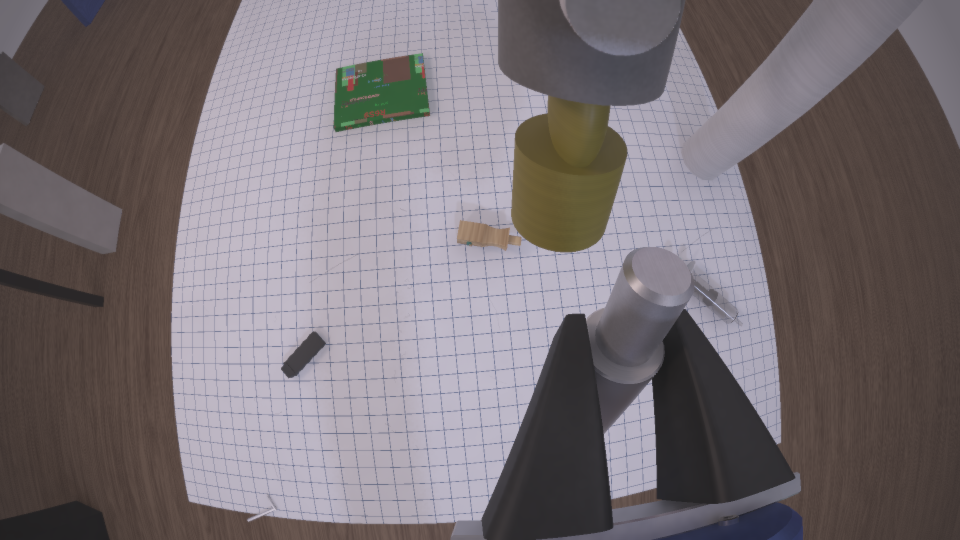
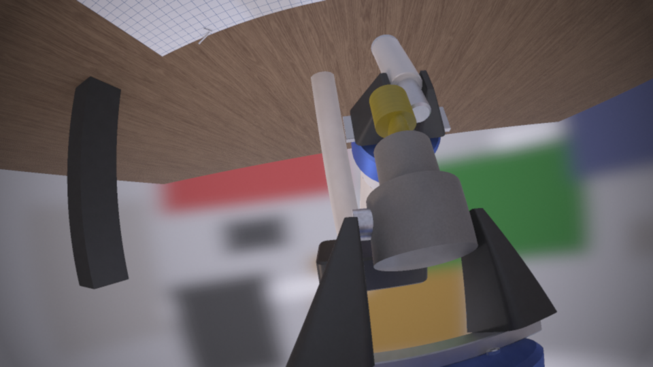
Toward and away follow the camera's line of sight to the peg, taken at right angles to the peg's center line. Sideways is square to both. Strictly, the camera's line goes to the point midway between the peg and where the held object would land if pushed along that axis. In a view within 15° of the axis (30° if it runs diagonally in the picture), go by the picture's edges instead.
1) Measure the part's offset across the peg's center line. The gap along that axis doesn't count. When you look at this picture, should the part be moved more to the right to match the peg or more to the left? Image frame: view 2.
right

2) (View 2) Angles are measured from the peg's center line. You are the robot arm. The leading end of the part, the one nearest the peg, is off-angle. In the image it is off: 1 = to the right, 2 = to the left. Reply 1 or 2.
1

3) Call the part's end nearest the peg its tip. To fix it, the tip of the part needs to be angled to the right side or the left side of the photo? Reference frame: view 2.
It needs to be angled to the left side.

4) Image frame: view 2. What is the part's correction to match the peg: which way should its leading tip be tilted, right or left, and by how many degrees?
Left, 3 degrees

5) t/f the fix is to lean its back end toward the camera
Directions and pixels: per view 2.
true

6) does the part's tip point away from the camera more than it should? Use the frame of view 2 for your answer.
no

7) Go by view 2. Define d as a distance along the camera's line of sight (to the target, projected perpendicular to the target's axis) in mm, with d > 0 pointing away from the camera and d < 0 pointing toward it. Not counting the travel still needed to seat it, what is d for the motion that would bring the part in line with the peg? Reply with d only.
21.7

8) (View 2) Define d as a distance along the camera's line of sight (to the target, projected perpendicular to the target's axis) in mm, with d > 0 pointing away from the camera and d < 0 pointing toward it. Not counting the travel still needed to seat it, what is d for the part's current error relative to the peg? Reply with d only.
-21.7
